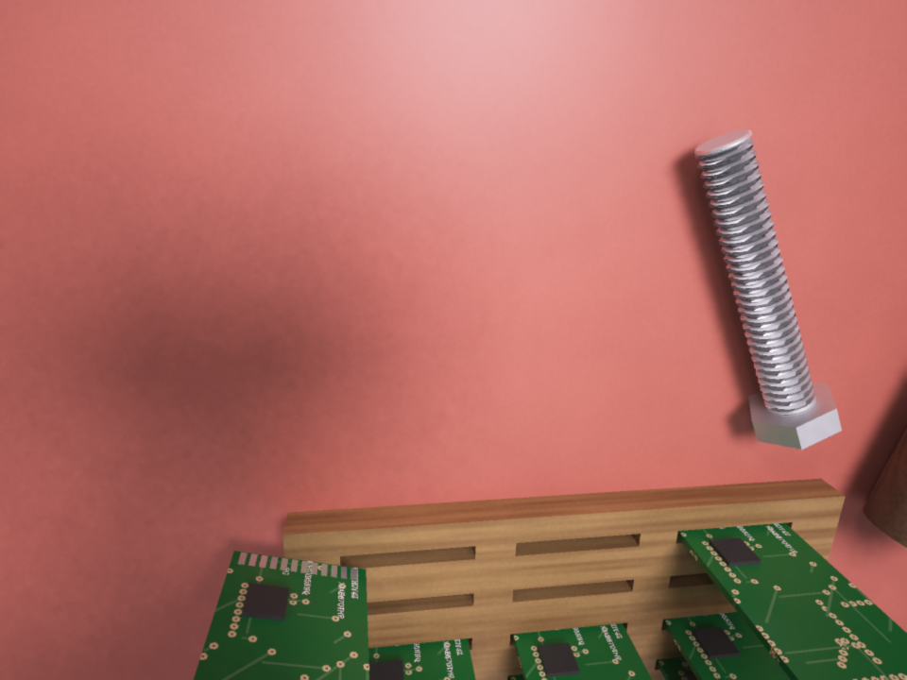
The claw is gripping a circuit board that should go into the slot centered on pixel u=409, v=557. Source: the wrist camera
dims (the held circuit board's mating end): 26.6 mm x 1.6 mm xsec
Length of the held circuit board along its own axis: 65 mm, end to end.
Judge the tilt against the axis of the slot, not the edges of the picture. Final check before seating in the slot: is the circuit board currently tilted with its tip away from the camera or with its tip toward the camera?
It is tilted with its tip 2° away from the camera.
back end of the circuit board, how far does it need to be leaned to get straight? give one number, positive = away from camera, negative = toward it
+2°
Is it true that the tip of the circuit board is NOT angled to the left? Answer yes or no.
no
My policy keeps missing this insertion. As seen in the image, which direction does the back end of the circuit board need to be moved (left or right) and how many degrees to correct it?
Left, 2 degrees
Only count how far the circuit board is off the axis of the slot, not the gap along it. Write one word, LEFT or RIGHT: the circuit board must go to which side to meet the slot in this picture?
RIGHT
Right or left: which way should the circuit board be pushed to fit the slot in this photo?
It should be pushed to the right.
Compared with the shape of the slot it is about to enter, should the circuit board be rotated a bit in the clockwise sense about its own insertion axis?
No
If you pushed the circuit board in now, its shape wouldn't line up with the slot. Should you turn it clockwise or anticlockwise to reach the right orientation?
Turn it anticlockwise.
